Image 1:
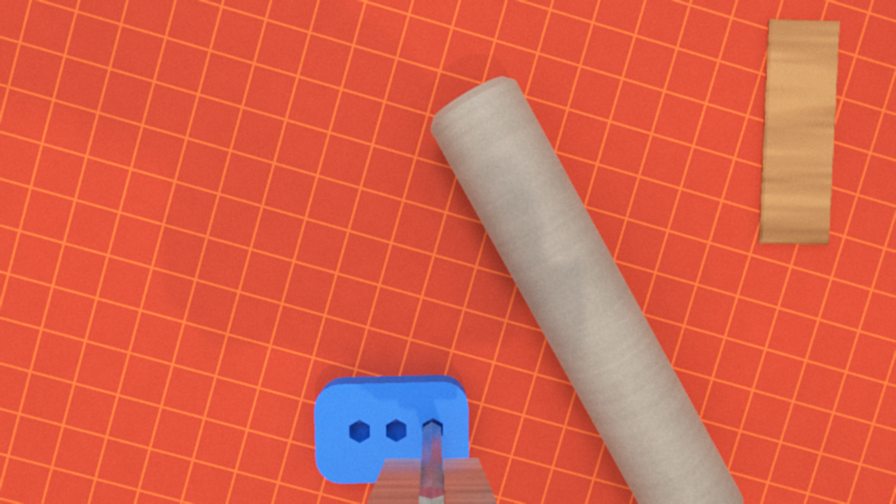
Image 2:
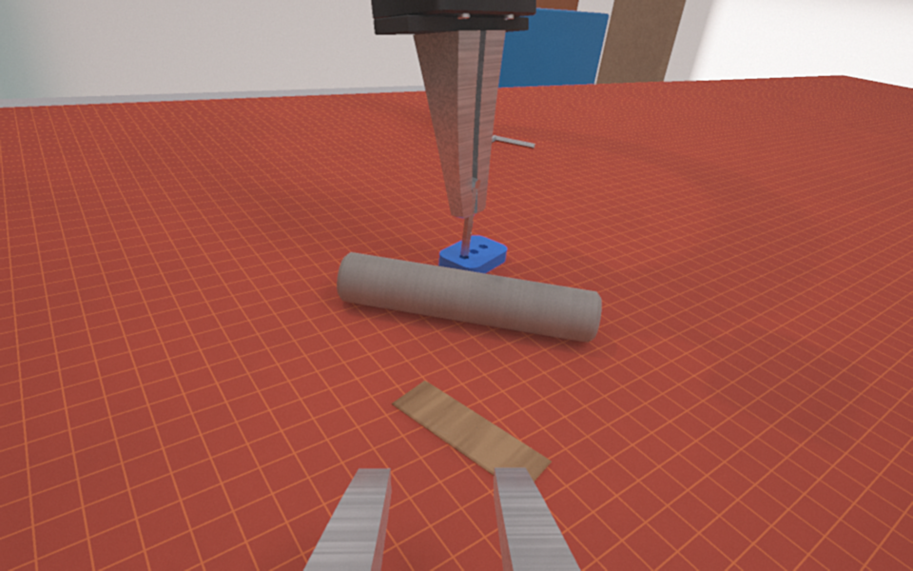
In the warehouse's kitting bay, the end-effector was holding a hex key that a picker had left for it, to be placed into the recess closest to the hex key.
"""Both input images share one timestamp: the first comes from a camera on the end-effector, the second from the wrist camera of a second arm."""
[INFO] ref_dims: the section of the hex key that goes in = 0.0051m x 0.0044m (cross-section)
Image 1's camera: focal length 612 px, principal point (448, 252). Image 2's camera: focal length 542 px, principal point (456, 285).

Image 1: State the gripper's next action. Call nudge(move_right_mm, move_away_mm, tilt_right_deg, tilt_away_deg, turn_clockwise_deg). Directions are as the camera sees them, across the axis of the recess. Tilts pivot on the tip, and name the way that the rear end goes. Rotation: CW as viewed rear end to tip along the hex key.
nudge(0.2, -0.1, 0, 0, 0)
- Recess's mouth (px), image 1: (432, 429)
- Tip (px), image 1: (432, 432)
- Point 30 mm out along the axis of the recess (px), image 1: (433, 480)
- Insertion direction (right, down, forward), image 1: [-0.03, -0.05, 1.00]
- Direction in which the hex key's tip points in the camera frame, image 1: [-0.02, -0.04, 1.00]
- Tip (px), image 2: (464, 254)
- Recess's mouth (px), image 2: (464, 256)
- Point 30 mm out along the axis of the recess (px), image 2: (470, 204)
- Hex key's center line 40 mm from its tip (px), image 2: (473, 183)
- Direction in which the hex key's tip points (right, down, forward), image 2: [-0.10, 0.86, 0.50]
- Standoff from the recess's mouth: 1.5 mm
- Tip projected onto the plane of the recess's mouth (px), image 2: (464, 256)
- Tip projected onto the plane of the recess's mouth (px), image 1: (432, 429)
